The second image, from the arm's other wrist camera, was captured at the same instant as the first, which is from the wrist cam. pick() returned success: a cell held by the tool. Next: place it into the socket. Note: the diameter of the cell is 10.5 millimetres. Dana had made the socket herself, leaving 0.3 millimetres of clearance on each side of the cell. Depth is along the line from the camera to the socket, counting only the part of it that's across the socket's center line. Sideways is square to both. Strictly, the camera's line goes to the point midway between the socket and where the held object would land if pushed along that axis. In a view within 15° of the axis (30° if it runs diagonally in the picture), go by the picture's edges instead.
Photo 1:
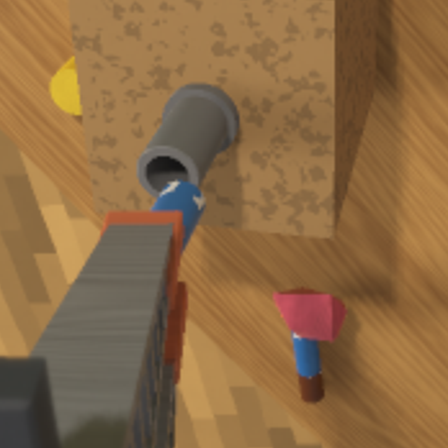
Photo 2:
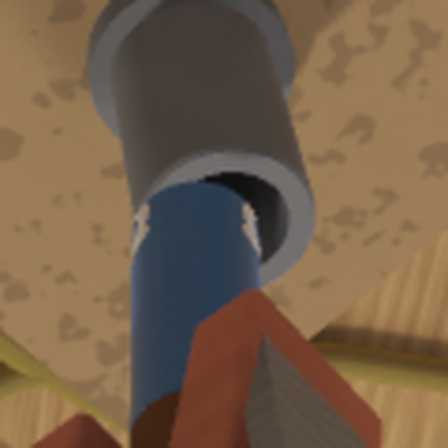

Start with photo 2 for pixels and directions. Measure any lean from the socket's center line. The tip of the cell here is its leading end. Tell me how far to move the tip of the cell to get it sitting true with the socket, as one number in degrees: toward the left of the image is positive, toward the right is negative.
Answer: 6°
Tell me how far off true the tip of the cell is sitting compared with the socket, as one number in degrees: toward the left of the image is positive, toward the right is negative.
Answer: -6°
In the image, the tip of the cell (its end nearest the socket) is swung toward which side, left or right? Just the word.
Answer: right
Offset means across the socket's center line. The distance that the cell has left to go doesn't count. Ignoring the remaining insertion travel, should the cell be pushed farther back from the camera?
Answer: Yes.
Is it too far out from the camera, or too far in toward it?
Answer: Too far in toward the camera, 6.0 mm.
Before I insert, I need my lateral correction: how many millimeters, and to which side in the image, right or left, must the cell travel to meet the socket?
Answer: 2.8 mm, right
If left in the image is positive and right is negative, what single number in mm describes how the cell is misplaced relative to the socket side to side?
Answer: +2.8 mm
